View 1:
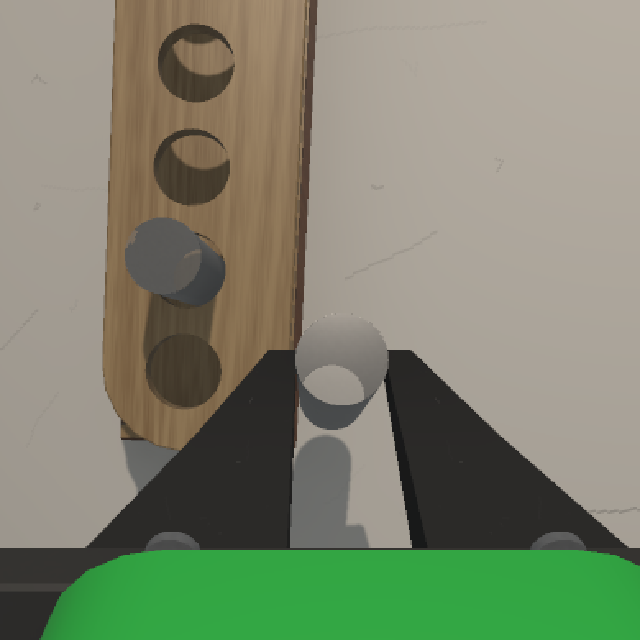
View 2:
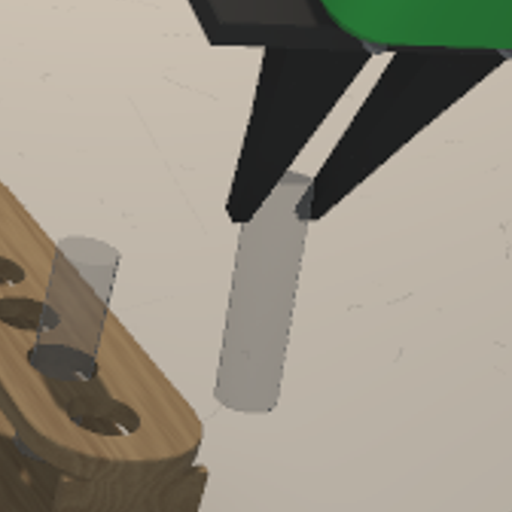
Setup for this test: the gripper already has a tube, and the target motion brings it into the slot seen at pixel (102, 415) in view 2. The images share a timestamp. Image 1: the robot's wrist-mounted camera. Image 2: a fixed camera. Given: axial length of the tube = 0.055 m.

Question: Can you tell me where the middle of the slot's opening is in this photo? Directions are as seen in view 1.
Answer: (183, 371)

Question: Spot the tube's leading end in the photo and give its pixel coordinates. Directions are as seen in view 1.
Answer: (331, 398)

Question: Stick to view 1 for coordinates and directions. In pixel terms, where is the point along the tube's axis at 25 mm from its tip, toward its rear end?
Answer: (335, 383)

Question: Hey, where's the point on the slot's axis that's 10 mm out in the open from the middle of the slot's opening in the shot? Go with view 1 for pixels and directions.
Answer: (176, 373)

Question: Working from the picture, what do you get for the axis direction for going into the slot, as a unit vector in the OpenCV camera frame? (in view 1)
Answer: [0.00, -0.05, 1.00]

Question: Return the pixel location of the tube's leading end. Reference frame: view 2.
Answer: (245, 402)

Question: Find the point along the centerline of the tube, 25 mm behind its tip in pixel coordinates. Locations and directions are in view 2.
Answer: (261, 301)

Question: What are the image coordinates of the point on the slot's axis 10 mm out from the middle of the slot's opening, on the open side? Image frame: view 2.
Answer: (112, 377)

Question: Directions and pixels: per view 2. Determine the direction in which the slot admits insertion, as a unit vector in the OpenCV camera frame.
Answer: [-0.20, 0.87, 0.45]

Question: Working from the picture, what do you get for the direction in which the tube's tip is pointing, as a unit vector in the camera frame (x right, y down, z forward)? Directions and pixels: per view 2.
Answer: [-0.12, 0.95, 0.30]

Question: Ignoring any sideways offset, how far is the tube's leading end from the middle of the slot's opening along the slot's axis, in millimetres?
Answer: 4.3 mm

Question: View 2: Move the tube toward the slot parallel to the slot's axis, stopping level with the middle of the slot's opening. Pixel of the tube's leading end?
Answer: (240, 417)

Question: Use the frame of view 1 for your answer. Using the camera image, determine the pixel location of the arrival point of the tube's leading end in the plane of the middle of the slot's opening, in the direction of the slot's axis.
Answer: (331, 396)

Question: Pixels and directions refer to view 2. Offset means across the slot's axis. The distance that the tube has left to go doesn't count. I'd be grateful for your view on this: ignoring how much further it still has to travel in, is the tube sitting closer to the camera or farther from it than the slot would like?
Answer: farther

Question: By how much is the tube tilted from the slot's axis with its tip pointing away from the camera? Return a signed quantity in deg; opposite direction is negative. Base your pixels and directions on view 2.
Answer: -8.7

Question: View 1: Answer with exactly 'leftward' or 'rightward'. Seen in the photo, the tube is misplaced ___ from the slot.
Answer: rightward
